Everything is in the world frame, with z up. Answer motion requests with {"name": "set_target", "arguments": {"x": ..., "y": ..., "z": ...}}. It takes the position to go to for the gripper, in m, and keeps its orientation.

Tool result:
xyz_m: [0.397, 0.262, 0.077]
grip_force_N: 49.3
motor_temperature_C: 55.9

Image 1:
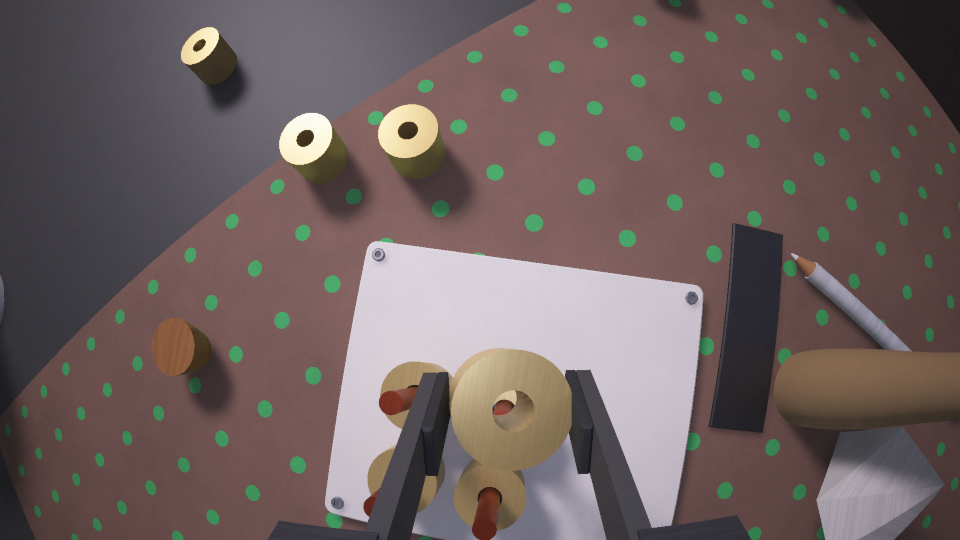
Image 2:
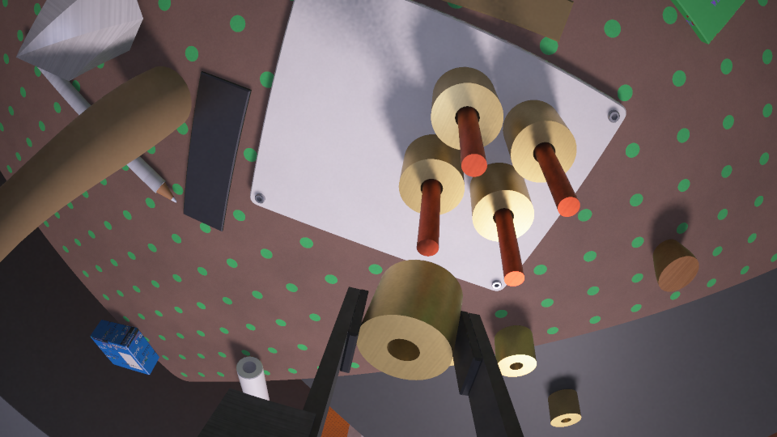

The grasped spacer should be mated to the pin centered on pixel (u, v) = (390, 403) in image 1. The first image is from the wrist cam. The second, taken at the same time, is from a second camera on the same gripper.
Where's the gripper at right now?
[0.397, 0.262, 0.077]
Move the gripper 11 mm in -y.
{"name": "set_target", "arguments": {"x": 0.397, "y": 0.251, "z": 0.077}}
